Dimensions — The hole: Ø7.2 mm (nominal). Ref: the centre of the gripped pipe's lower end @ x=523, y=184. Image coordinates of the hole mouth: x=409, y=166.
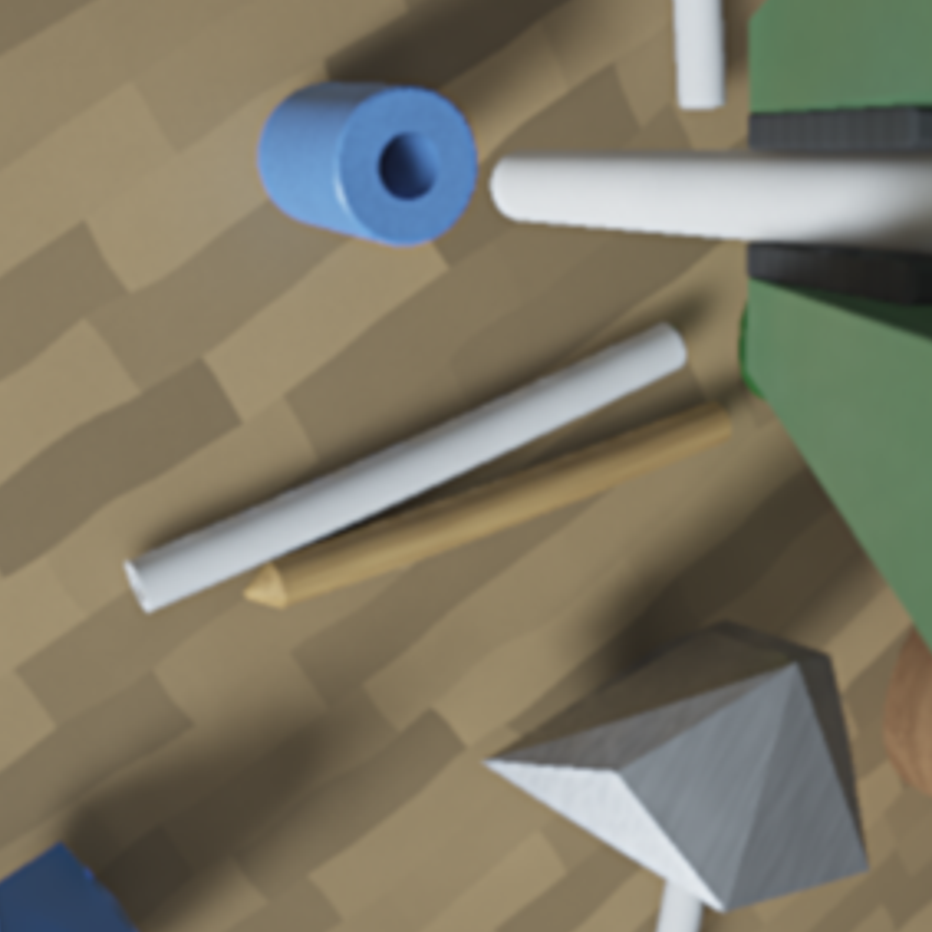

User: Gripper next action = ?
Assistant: Tilt the gripped pipe's tail end 3° toward the bottom of the picture and 3° to the far side, pivoting on its tip. Then push it straight in.
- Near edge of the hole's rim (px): x=377, y=161
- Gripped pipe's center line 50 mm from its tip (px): x=922, y=200
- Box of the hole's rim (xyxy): [377, 131, 439, 201]
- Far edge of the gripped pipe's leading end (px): x=553, y=188
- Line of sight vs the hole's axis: 26°
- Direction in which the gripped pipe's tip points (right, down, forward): [-0.42, 0.00, 0.91]
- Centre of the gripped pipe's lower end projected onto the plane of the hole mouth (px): x=405, y=166
